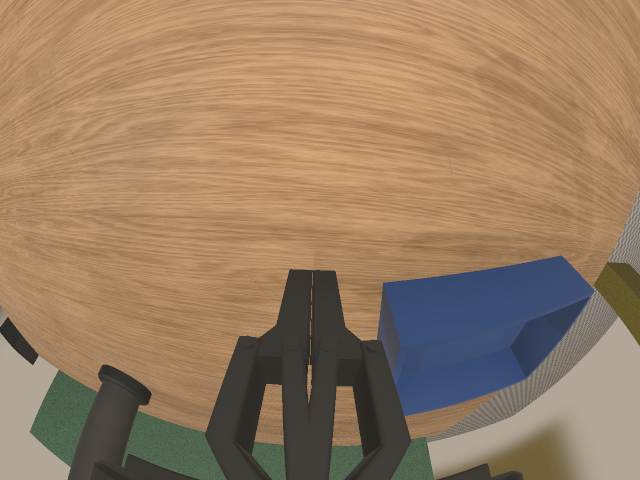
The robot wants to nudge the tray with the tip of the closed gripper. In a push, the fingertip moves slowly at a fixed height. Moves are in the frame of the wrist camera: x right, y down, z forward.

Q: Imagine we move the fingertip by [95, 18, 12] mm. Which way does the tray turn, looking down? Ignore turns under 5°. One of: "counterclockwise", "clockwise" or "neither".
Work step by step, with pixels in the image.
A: The push goes from [311, 287] to [468, 306].
In the image, it goes mostly right.
The center of mass is at [476, 340].
The push's line passes above the center of mass.
Pushing right, above the center of mass, turns it clockwise.
Answer: clockwise

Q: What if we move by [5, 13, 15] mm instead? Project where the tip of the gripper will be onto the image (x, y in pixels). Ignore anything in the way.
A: [322, 305]
